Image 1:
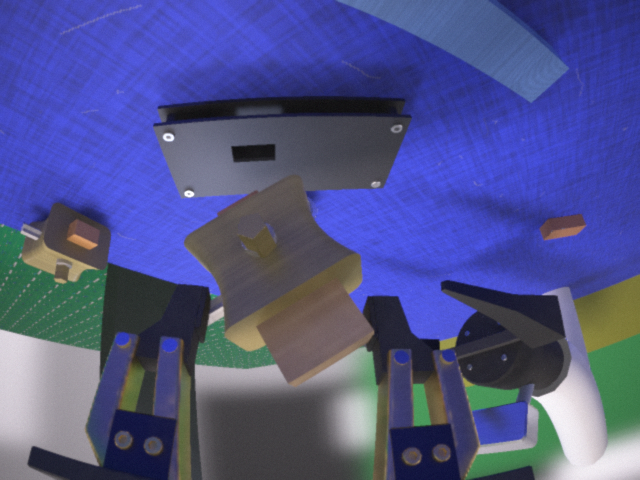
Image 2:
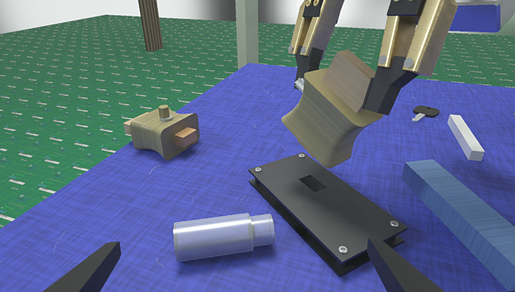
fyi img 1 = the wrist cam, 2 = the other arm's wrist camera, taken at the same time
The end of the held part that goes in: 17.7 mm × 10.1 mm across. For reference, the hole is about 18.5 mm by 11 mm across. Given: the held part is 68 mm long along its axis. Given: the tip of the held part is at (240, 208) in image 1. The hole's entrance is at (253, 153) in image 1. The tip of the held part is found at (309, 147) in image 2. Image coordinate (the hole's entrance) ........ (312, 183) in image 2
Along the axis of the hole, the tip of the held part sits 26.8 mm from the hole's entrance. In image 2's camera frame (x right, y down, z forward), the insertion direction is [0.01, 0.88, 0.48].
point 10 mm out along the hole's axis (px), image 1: (253, 171)
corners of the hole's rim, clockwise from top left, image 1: (230, 146), (275, 143), (275, 160), (233, 162)
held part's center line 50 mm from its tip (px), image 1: (304, 314)
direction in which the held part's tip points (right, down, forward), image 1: [-0.51, -0.72, 0.47]
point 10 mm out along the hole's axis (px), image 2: (313, 171)
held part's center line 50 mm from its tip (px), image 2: (346, 91)
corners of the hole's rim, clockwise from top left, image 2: (298, 178), (310, 174), (326, 187), (314, 192)
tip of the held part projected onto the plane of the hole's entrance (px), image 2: (307, 179)
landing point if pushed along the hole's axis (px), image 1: (241, 154)
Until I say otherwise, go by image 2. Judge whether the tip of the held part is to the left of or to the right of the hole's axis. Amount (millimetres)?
left, 3.8 mm
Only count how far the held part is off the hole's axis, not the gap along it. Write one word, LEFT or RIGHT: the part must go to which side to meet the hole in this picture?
RIGHT
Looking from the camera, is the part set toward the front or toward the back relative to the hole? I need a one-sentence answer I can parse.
It is set toward the back.
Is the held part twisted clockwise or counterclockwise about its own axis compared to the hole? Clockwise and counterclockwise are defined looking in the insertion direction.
counterclockwise
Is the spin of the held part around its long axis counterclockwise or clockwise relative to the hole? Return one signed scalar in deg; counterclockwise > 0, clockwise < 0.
12
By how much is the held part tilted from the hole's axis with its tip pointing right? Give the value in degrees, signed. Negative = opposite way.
-22
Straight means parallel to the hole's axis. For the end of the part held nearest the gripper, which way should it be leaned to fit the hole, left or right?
left
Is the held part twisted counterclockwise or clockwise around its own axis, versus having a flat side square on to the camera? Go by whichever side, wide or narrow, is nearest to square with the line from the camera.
clockwise
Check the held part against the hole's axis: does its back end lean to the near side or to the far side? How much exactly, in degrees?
near side, 14°
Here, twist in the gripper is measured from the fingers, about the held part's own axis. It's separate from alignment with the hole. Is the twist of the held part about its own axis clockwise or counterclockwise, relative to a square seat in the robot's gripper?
counterclockwise
